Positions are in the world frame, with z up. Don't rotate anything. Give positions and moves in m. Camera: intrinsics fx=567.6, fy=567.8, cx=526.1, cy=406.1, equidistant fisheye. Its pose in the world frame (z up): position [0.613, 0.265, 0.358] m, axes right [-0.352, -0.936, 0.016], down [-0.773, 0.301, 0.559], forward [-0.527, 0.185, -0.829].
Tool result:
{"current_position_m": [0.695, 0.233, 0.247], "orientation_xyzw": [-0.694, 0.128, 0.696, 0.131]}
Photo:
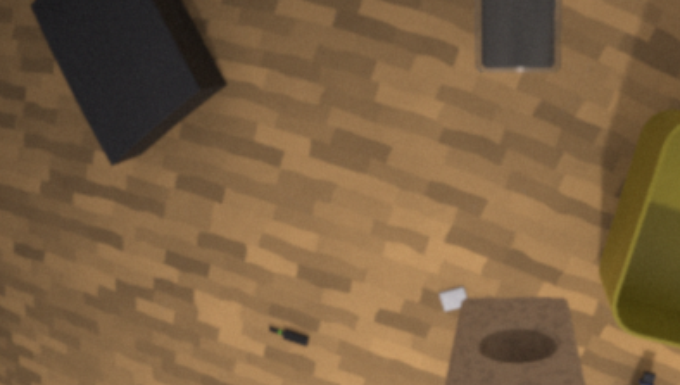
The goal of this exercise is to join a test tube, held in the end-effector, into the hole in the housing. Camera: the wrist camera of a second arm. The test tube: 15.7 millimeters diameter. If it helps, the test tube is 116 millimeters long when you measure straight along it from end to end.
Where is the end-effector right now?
[0.695, 0.233, 0.247]
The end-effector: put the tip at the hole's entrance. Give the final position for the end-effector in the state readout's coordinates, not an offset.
[0.642, 0.253, 0.247]
